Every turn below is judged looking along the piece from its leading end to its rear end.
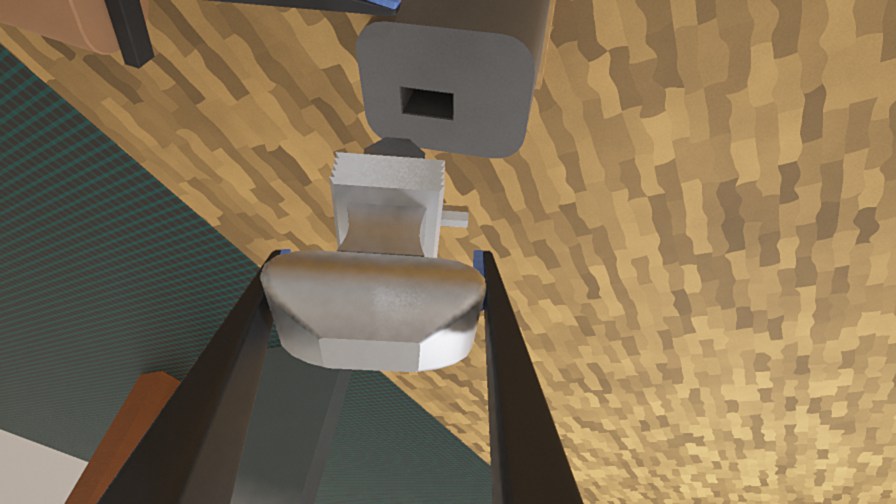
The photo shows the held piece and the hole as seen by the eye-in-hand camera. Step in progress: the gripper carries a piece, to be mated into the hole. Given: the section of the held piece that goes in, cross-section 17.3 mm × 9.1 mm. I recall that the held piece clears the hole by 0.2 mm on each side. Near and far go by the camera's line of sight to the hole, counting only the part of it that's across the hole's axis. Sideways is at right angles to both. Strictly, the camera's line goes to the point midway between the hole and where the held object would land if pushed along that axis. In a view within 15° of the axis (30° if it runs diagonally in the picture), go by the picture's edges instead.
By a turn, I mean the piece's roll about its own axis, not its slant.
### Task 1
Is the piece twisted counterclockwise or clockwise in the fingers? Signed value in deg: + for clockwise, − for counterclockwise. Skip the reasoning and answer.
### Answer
-5.1

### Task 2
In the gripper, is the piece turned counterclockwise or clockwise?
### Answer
counterclockwise
